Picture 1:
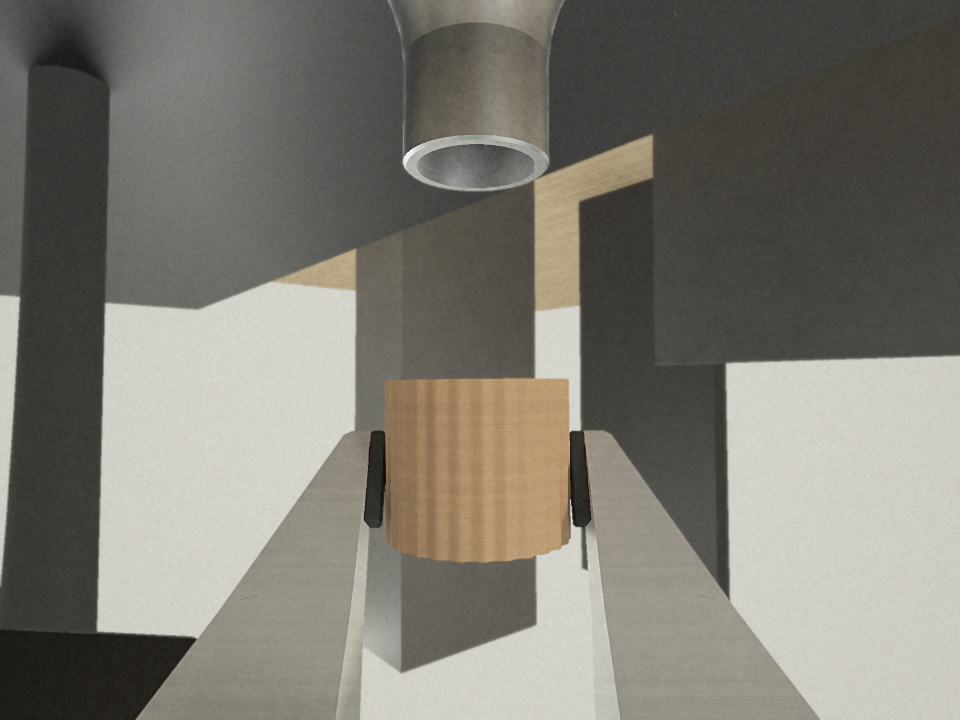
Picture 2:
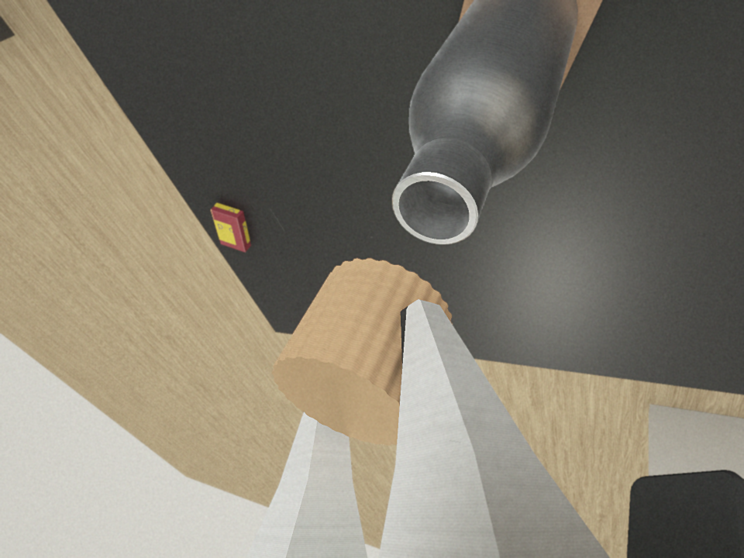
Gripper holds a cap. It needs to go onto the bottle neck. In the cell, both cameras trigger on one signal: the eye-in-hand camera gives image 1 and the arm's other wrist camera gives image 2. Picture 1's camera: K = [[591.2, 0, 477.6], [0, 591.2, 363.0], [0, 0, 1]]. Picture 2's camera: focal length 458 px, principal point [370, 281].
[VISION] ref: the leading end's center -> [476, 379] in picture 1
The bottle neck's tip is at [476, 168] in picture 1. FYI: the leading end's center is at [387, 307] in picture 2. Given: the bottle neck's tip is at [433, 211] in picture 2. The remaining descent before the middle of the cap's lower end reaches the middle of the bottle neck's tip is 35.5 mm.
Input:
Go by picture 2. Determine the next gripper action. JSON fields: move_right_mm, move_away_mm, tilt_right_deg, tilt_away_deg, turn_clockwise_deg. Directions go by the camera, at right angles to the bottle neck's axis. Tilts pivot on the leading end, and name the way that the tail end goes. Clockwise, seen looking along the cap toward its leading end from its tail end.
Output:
{"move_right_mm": 0.1, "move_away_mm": 0.0, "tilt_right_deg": 0, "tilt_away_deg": 0, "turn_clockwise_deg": 0}
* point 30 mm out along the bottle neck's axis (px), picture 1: [476, 346]
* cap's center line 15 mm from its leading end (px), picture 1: [477, 470]
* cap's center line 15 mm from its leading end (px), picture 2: [361, 360]
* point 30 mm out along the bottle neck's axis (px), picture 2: [396, 290]
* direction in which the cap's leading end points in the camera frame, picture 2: [0.38, -0.71, 0.60]
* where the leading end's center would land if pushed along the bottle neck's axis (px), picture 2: [432, 211]
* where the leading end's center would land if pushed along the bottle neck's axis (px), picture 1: [476, 168]
